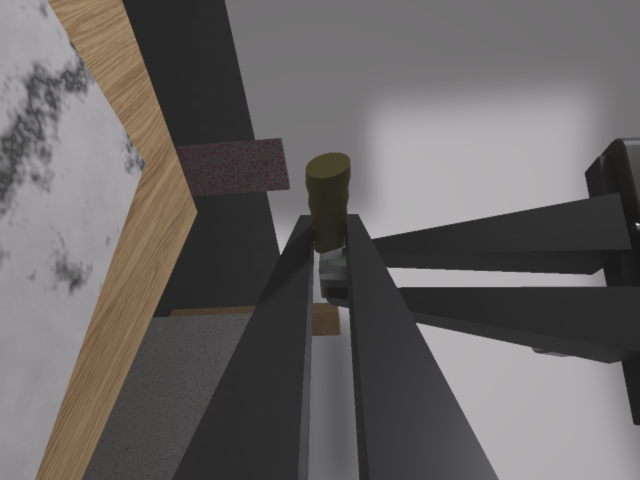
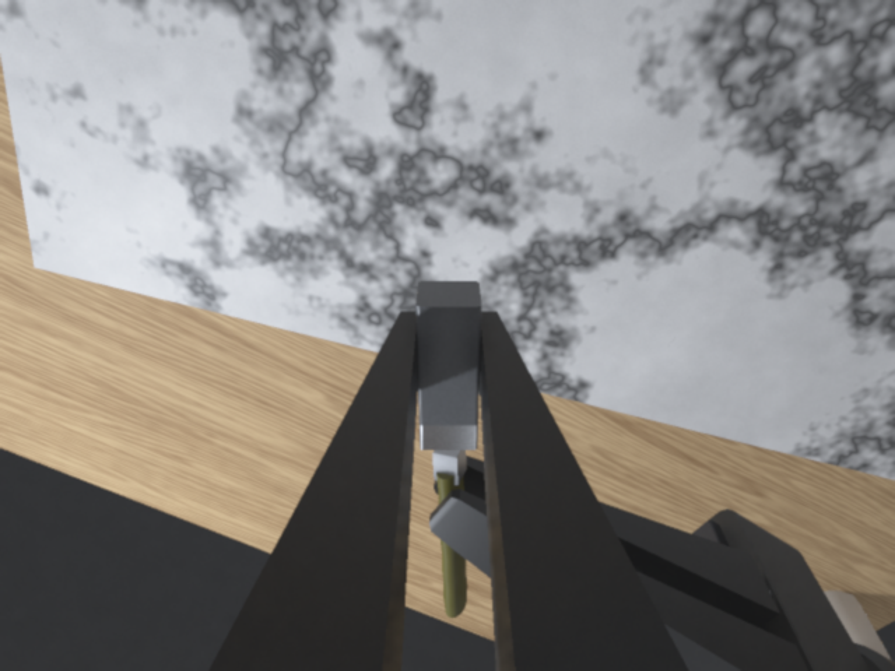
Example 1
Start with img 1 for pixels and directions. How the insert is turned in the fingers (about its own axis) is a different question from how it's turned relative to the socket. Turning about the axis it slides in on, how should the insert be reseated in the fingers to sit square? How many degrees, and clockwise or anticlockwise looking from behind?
17 degrees clockwise
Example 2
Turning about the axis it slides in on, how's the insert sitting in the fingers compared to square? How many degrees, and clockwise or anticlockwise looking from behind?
17 degrees anticlockwise
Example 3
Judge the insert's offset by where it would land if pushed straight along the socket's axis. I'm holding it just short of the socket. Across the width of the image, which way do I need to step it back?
To the right.
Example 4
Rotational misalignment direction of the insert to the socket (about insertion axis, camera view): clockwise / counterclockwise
counterclockwise
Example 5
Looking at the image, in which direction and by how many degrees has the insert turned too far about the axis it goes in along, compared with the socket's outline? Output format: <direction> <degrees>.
counterclockwise 21
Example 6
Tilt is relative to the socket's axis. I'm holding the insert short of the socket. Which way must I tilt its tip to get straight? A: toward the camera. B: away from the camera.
A
